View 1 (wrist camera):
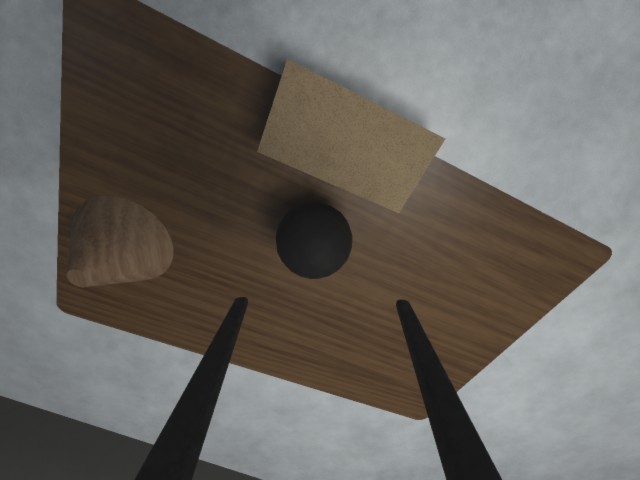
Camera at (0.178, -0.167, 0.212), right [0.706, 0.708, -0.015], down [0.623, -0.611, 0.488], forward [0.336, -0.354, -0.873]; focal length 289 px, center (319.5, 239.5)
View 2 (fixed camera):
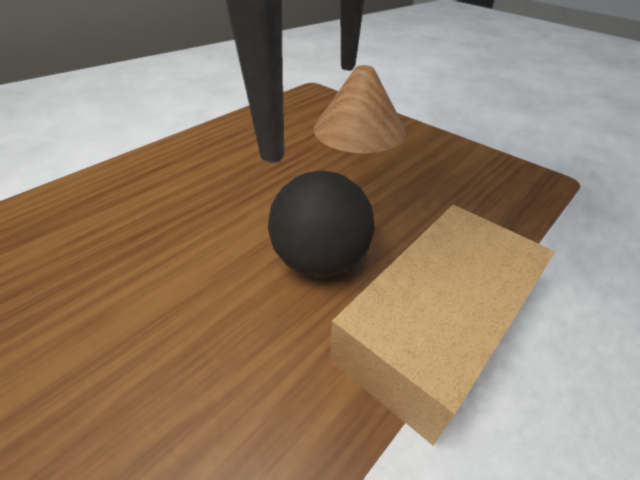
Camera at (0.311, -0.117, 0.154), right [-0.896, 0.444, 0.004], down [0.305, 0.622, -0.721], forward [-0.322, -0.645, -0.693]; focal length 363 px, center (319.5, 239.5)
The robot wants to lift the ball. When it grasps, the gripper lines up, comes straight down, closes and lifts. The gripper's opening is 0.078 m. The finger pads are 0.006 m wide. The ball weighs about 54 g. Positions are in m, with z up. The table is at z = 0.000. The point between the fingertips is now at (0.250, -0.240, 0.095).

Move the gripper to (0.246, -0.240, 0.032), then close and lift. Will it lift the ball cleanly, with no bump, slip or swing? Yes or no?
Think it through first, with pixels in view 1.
Open fingertips: (263, 238) and (373, 239)
Their height above the table: 0.032 m
Way in: clear.
The fingers overlap it by 0.024 m from their tips.
Width at the pads: 0.054 m
Once gripped, the pads press on it about 10° from head-on.
Weight: about 54 g
Center of mass: (314, 240), 0.004 m horizontally from the middle of where it's gripped
The pads can hold that.
Answer: Yes
